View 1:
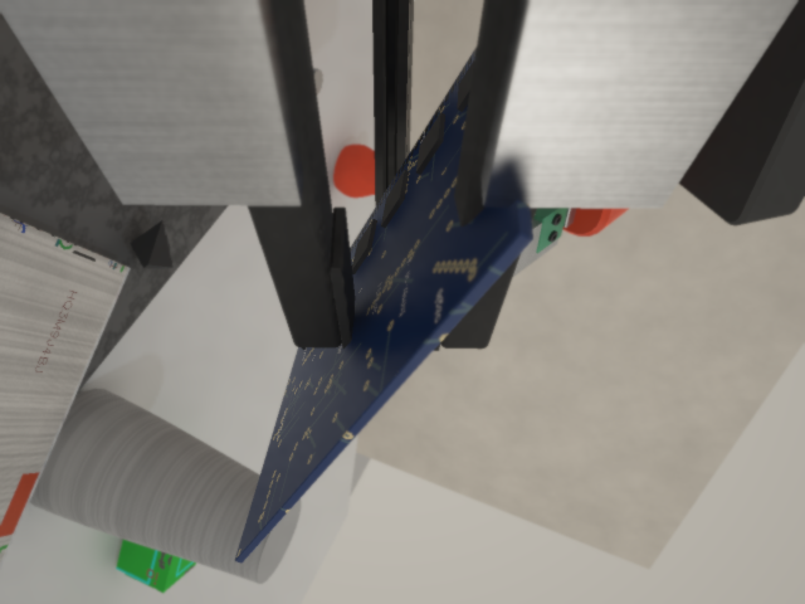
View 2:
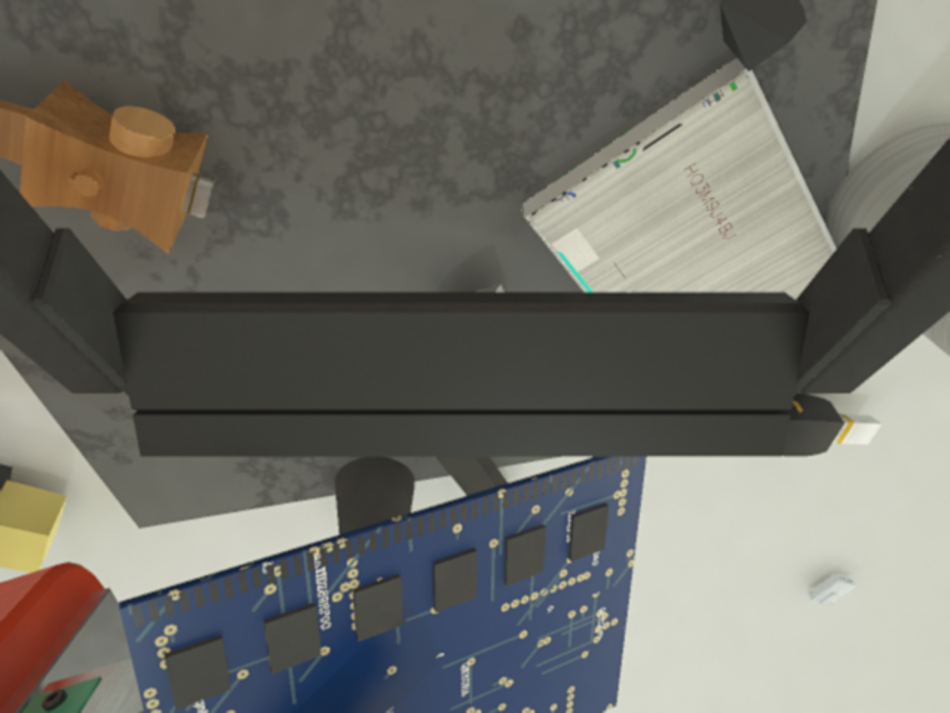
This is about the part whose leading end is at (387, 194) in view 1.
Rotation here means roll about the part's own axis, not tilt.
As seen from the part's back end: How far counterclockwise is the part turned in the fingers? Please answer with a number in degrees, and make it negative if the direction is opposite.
-28

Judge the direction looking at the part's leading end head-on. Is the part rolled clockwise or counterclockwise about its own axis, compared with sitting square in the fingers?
Counterclockwise

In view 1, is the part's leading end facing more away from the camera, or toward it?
Away

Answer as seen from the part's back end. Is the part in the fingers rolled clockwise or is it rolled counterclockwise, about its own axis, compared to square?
Clockwise

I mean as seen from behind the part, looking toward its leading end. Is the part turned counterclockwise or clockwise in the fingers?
Clockwise
